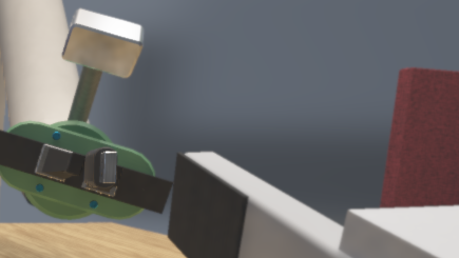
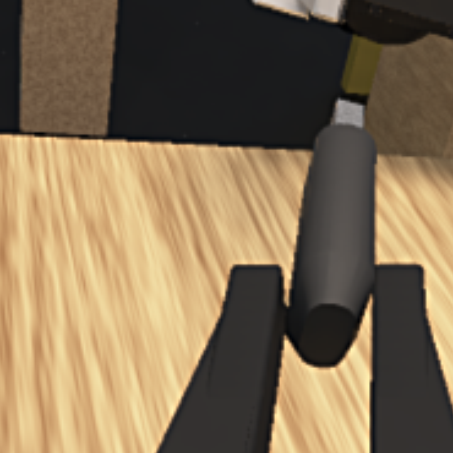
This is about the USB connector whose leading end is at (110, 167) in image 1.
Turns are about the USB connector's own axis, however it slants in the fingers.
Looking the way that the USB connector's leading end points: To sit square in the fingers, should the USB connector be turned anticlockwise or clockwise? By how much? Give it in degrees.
anticlockwise, 15.7°

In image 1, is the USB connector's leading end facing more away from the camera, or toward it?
toward

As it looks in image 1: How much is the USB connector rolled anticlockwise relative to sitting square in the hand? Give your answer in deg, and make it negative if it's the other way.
15.7

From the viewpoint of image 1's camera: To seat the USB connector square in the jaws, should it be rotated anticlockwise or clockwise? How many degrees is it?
clockwise, 15.7°
